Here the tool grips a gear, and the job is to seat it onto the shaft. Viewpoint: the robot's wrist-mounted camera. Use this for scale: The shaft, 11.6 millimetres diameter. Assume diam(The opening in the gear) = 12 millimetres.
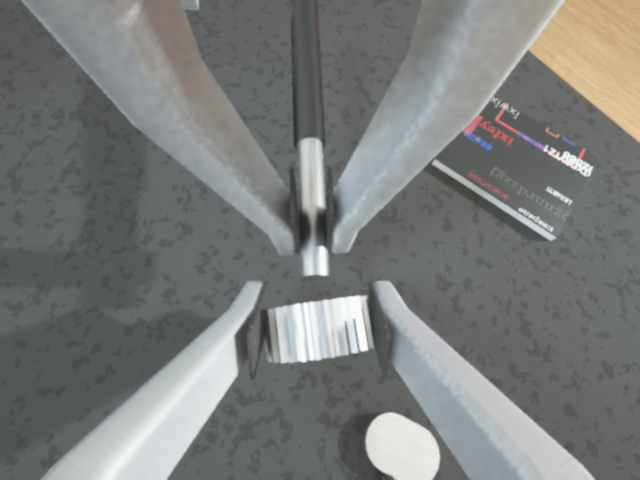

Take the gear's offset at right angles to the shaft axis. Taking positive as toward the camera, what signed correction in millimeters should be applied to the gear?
+4.5 mm
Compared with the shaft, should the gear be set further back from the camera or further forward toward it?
Further forward
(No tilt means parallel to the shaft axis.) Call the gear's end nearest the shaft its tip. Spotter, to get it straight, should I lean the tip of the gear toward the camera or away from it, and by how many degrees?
Away from the camera, 5°
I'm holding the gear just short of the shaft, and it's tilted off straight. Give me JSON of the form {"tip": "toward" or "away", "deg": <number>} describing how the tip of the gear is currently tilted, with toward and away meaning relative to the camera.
{"tip": "toward", "deg": 5}
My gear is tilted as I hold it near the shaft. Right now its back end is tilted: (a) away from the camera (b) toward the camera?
a
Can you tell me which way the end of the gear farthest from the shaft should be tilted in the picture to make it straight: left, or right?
Left
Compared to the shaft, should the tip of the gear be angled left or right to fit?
Right.
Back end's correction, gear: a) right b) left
b
